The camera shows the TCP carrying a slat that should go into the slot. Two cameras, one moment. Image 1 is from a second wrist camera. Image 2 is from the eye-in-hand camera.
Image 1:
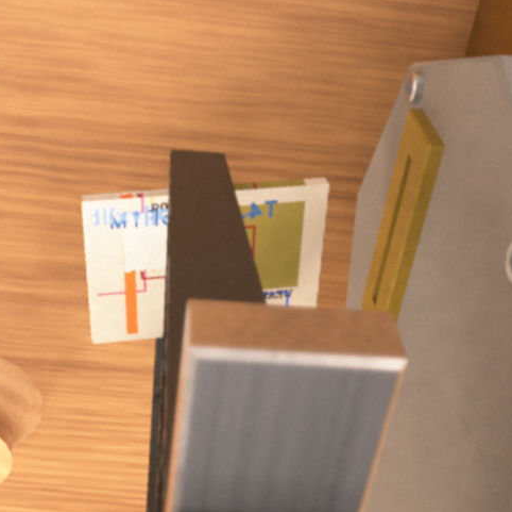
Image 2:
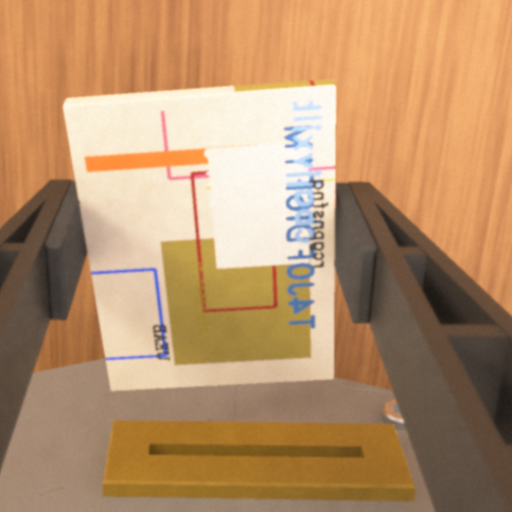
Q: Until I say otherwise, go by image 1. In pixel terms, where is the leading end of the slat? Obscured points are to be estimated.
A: [320, 254]
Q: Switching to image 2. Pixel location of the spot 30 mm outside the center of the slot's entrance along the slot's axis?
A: [262, 289]
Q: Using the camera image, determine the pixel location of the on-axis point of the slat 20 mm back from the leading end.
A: [212, 276]
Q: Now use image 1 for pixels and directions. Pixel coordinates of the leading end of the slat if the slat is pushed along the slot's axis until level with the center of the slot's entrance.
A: [385, 258]
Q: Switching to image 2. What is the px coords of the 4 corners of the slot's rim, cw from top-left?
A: [149, 443], [361, 446], [364, 457], [148, 454]
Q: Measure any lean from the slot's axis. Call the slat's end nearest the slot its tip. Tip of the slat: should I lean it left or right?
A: Left.
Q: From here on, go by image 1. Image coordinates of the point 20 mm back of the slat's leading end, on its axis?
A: [226, 261]
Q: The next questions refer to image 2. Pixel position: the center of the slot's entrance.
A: [255, 450]
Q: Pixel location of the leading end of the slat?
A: [221, 380]
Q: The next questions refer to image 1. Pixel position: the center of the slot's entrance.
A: [390, 233]
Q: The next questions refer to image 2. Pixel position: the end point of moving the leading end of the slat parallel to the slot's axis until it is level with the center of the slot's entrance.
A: [219, 450]
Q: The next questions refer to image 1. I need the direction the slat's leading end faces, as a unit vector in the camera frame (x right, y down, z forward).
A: [0.99, -0.08, 0.09]
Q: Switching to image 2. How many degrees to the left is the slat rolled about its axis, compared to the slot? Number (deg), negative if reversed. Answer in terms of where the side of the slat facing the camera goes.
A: 0
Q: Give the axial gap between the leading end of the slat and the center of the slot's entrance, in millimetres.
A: 13.7 mm
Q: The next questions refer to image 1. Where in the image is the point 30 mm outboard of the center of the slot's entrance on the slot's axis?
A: [246, 224]
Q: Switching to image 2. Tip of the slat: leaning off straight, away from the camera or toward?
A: Away
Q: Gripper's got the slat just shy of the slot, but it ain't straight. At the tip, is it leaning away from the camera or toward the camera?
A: Away
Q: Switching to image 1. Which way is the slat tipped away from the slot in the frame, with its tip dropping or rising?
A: rising
